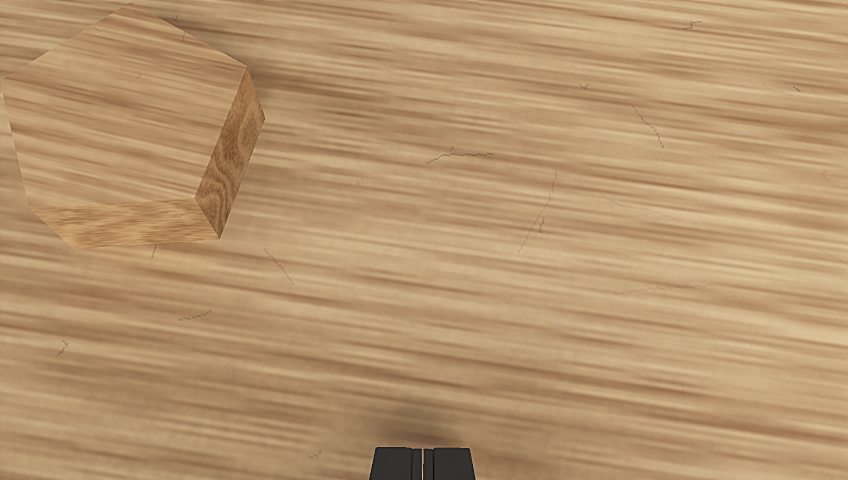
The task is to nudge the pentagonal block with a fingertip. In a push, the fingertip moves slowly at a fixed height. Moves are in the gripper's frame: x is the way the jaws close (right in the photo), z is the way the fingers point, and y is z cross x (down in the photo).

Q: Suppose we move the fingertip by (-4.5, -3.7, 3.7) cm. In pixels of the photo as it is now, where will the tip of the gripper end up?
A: (173, 169)

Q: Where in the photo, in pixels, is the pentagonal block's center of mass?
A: (137, 133)

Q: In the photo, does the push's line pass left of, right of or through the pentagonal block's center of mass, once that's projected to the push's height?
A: Through it

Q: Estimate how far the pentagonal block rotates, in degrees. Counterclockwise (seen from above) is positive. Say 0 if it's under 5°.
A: 0
